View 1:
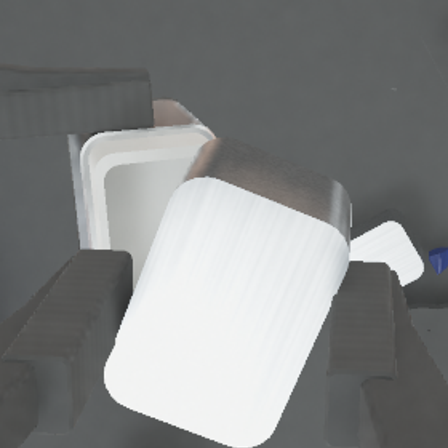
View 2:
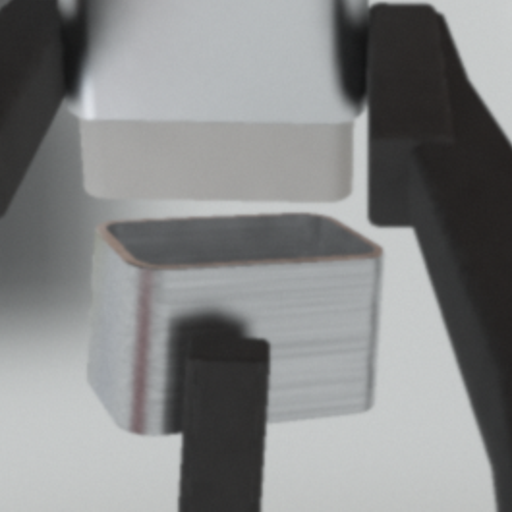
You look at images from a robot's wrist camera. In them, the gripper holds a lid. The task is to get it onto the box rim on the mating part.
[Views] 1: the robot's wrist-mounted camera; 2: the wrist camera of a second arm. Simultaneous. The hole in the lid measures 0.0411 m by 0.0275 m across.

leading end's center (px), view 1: (240, 262)
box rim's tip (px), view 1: (167, 243)
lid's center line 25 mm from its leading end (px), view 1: (225, 315)
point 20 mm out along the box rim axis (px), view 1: (183, 271)
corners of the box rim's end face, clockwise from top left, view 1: (92, 155), (222, 142), (235, 324), (112, 342)
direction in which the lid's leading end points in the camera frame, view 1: [0.02, -0.32, 0.95]
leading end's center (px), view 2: (239, 237)
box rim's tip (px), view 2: (224, 155)
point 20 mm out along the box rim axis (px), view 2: (227, 264)
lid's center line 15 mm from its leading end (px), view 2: (234, 324)
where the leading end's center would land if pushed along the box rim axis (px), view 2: (237, 122)
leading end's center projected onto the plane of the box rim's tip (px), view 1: (217, 232)
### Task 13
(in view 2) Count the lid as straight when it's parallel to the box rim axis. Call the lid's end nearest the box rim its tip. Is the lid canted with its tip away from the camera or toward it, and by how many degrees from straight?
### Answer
Tip away from the camera, 18°
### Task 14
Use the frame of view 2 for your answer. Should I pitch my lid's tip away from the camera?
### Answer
No.
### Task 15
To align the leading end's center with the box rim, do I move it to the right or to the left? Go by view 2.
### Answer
left
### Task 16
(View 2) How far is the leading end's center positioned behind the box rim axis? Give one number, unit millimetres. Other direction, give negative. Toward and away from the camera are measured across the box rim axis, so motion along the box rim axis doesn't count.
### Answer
10.6
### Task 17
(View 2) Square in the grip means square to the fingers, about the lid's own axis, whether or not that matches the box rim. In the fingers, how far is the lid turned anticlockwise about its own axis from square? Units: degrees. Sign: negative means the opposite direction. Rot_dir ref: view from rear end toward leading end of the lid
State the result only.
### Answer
-21
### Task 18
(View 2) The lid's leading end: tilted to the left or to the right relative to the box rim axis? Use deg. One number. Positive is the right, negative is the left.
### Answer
5
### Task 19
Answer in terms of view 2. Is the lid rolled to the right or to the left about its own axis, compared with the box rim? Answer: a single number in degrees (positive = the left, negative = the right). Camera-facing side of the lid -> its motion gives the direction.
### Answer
-25
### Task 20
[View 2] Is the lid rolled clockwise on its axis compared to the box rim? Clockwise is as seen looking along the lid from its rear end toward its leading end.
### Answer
yes
